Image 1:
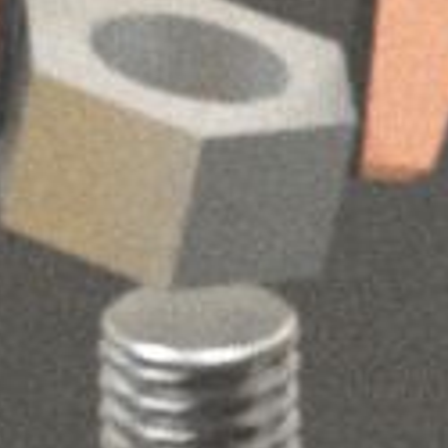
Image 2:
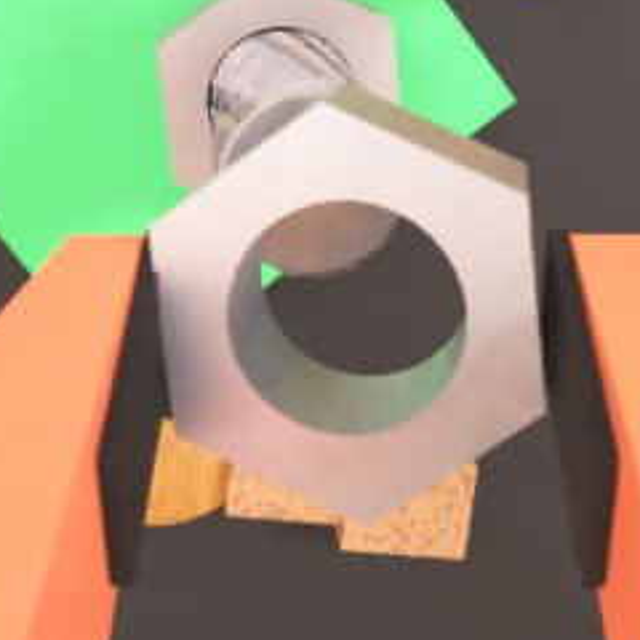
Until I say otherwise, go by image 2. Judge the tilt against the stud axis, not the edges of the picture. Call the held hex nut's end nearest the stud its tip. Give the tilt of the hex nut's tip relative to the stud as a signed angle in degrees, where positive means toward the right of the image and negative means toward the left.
+13°
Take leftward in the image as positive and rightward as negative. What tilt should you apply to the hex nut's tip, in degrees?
13°
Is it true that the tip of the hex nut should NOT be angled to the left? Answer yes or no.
no
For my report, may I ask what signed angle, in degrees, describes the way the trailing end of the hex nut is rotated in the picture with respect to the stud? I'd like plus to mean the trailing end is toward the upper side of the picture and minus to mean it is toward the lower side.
+2°
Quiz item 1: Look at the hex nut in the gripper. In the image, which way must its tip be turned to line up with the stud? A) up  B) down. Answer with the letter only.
A
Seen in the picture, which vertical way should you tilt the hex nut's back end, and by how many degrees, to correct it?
Down, 2°
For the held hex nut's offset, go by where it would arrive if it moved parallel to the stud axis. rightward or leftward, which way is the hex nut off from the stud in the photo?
rightward
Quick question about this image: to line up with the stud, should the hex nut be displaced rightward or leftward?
It should be displaced leftward.
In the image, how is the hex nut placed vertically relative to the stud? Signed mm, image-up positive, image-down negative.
-8 mm
